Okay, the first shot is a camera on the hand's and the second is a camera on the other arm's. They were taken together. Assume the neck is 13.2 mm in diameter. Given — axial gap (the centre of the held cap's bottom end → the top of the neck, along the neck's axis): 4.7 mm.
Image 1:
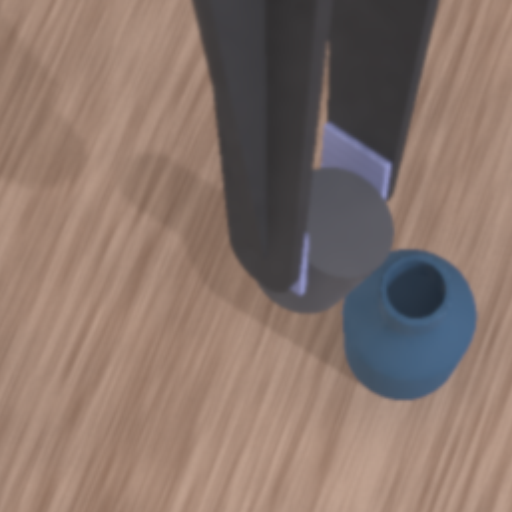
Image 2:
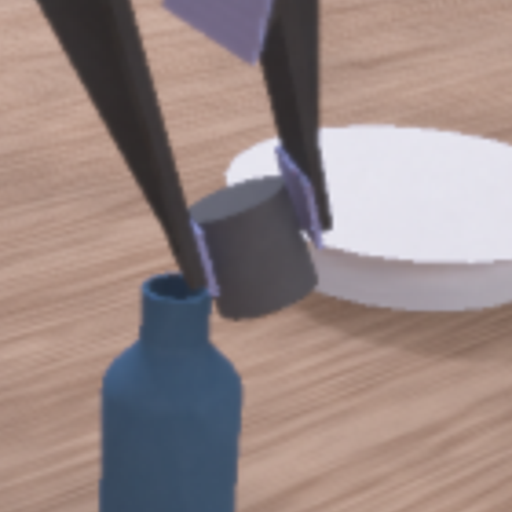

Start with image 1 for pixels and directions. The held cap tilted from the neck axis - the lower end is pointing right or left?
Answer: Left
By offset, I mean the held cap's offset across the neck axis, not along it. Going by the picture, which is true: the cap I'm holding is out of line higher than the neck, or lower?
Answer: higher
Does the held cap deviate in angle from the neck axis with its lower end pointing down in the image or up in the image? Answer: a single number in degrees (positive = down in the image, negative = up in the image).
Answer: 6.5
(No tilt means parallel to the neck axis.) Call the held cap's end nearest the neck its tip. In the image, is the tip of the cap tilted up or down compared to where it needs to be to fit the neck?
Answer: down
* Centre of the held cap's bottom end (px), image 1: (300,263)
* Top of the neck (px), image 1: (416,289)
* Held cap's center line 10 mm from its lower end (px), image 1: (321,242)
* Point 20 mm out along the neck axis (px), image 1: (423,258)
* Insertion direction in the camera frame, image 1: [-0.04, 0.14, 0.99]
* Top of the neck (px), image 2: (176,286)
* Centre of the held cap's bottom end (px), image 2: (268,296)
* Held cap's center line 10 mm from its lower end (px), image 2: (250,245)
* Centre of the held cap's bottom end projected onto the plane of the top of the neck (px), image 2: (266,320)
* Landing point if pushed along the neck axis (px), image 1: (302,270)
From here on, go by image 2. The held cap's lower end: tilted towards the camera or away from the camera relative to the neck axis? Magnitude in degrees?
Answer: 4.6° towards
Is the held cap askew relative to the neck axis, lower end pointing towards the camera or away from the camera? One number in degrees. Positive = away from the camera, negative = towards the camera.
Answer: -4.6
